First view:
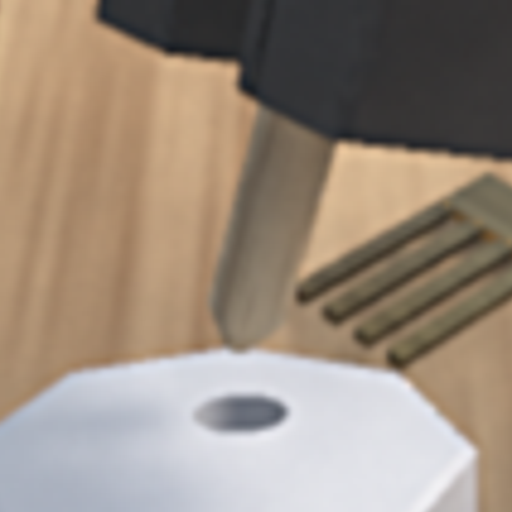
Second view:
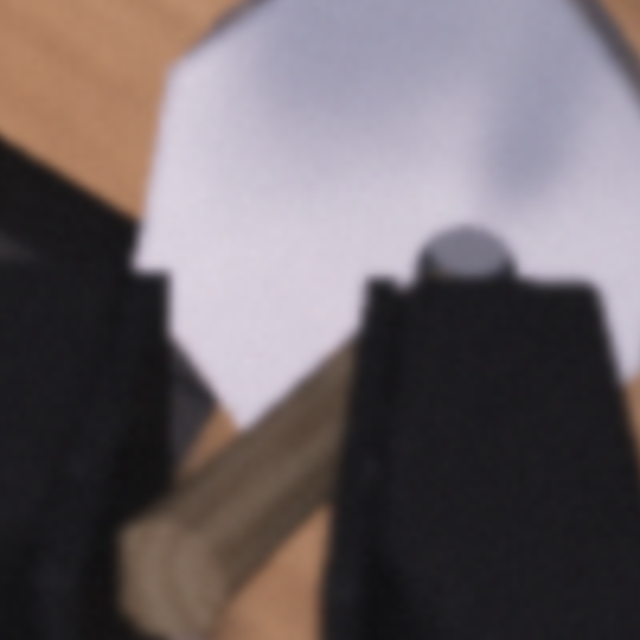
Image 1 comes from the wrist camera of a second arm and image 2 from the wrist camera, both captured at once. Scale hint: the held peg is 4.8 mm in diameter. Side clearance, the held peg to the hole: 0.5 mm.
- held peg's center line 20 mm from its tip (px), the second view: [304, 447]
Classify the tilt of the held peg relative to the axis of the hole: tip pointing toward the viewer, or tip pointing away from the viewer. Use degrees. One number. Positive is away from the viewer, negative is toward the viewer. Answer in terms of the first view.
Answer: 14.0
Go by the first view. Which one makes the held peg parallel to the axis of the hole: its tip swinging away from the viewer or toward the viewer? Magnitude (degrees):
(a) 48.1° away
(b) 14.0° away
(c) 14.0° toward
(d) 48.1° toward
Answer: c
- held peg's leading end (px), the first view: [237, 346]
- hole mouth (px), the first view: [240, 413]
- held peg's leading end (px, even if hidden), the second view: [463, 296]
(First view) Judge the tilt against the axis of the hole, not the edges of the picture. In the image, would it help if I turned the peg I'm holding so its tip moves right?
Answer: Yes
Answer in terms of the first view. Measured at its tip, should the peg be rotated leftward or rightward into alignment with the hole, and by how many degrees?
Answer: Rightward, 13.8°
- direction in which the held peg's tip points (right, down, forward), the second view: [0.33, -0.17, 0.93]
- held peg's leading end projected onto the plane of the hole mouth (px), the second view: [465, 276]
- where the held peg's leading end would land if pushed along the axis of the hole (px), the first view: [239, 413]
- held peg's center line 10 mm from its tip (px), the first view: [275, 206]
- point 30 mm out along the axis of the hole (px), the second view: [445, 448]
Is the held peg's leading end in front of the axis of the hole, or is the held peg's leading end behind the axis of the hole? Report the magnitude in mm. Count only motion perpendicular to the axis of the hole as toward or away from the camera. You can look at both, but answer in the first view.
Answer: 0.0 mm
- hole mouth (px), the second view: [465, 278]
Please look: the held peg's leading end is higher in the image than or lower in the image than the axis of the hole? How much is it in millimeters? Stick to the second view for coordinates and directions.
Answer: 0.1 mm higher
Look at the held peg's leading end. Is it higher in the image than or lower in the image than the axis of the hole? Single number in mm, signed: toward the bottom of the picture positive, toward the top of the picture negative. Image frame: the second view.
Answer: -0.1
